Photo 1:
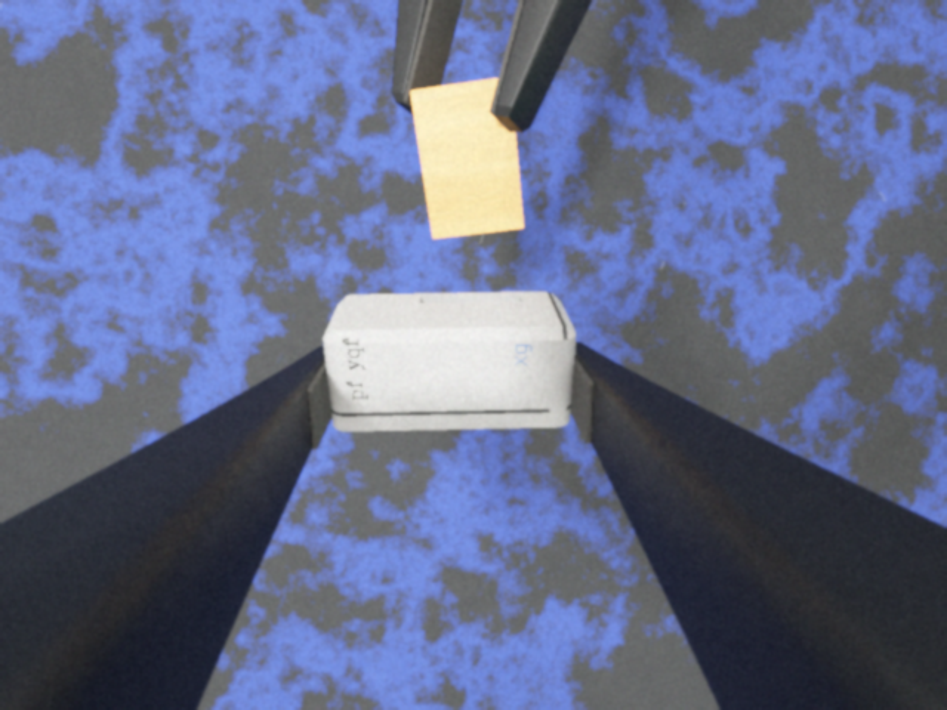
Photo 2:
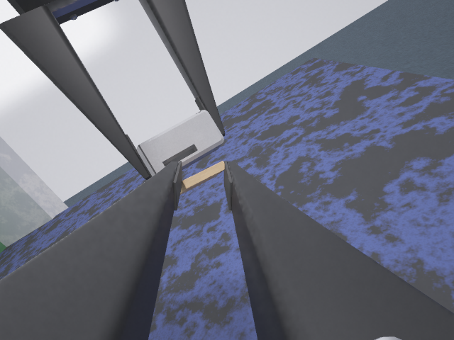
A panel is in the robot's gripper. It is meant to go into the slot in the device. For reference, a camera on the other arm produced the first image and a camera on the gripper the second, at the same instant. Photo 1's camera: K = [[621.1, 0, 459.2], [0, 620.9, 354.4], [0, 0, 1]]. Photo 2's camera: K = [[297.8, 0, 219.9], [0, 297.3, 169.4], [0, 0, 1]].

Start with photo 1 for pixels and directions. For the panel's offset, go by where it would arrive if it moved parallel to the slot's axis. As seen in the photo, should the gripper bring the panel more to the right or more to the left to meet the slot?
It should bring it more to the left.
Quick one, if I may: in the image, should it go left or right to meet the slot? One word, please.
left
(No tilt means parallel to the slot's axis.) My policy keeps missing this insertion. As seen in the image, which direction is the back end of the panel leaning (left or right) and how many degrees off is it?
Left, 7 degrees
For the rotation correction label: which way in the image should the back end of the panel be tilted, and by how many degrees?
Right, 7°
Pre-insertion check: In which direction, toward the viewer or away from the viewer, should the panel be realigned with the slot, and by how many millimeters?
Toward the viewer, 20.4 mm
